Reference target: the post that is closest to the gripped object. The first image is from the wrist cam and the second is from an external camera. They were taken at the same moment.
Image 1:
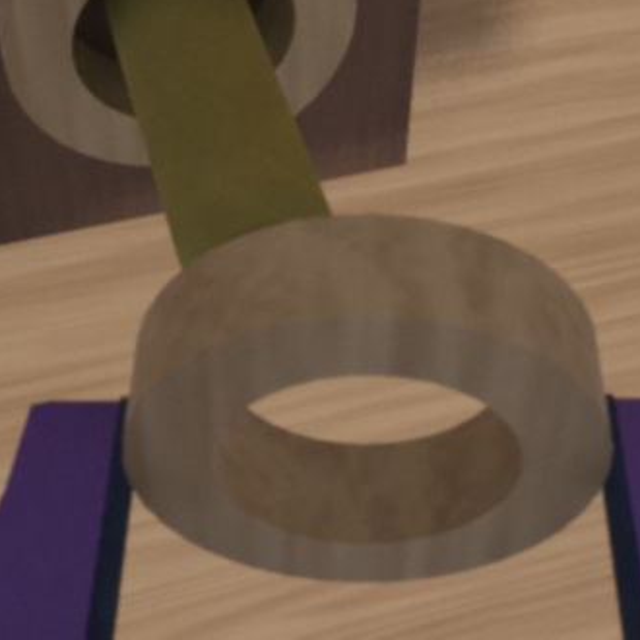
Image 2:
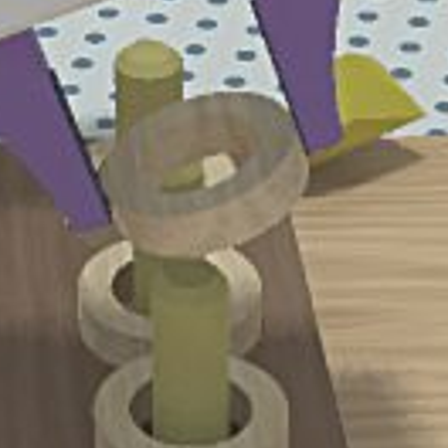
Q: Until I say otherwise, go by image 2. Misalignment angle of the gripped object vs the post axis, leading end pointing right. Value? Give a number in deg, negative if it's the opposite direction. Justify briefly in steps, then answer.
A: Leading end at [212, 193]
10 mm back along its center line: [192, 142]
If it were straight, that would be at [212, 138]
The difference has a component of 19.6 px left
At about 6.61 px/mm, that's 19.6 / 6.61 = 3.0 mm
Its back end leans asin(3.0 / 10) = 17° that way, so its leading end points right
So: 17
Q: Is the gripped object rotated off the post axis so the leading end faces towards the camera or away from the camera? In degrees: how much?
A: 2° away
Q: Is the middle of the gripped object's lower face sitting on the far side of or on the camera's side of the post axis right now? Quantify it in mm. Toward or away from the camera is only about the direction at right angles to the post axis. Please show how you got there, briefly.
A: Image 2: leading end at [212, 193], post at [189, 273]
Image 1: leading end at [367, 363], post at [262, 258]
Let g be the gap along the axis, d the offset away from image 2's camera, and s the offset to the right in image 2
s ≈ 3.6 mm
In image 2 it looks 12.3 mm out along the axis: 0.82 g + 0.57 d = 12.3
In image 1 it looks 9.0 mm out along the axis: 0.78 g - 0.6 d + 0.19 s = 9.0
Solving: g = 12.9 mm, d = 3.0 mm
So: 3.0 mm to the far side
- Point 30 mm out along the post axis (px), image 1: [390, 625]
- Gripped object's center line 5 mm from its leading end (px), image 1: [367, 426]
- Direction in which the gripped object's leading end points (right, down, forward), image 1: [0.00, -0.72, 0.69]
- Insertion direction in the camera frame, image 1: [-0.30, -0.69, 0.66]
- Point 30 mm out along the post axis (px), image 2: [188, 109]
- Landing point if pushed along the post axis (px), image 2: [212, 262]
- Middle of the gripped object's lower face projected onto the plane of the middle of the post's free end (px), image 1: [313, 225]
